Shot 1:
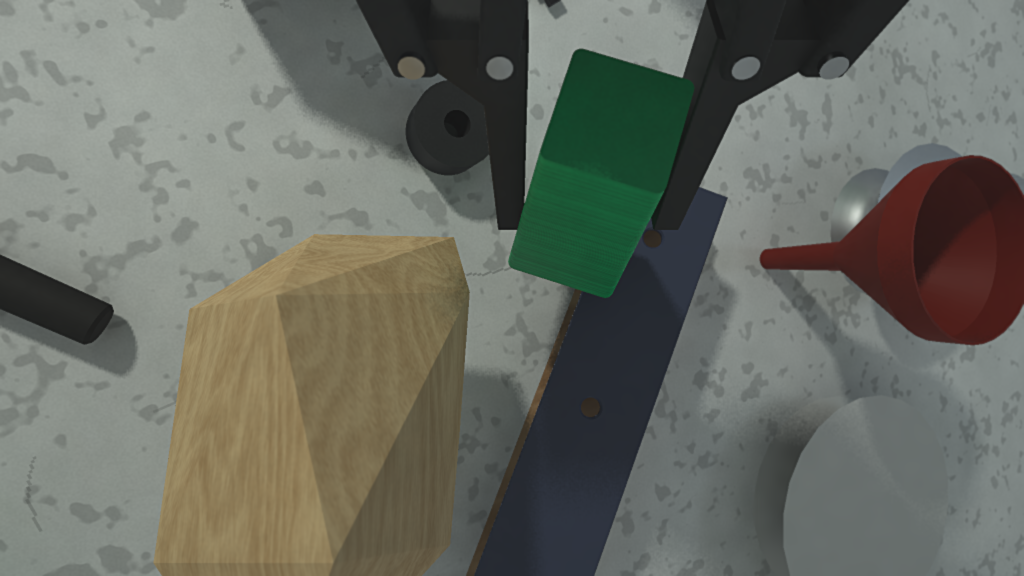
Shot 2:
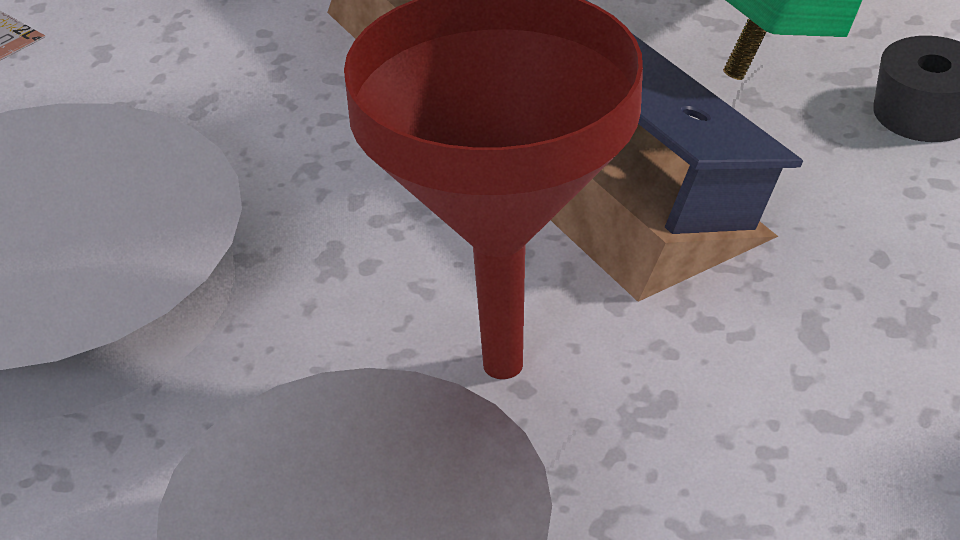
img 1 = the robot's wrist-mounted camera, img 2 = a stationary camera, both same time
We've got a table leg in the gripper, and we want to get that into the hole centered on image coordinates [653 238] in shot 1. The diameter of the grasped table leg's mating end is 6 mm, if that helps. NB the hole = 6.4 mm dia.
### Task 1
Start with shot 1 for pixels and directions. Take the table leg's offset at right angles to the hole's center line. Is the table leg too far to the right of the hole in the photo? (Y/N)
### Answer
N
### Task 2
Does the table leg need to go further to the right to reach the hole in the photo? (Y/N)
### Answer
Y
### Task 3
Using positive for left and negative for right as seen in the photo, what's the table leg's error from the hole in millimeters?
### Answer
+29.7 mm
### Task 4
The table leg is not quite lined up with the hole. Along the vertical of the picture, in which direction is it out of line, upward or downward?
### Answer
Downward
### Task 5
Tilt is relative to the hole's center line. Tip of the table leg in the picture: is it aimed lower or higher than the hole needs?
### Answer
lower
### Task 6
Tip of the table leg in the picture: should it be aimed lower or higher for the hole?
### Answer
higher
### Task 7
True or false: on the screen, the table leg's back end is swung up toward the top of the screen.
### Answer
True
